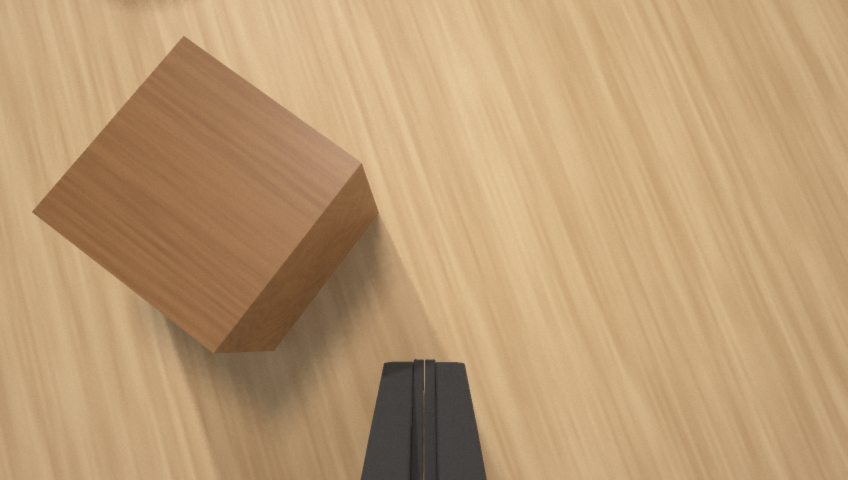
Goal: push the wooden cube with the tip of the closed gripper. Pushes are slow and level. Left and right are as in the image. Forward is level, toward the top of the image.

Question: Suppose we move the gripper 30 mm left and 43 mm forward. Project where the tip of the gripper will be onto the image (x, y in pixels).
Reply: (279, 162)

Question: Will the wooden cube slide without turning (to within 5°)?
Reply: No

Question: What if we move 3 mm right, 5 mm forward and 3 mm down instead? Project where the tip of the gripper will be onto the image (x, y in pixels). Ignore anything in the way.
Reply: (439, 351)
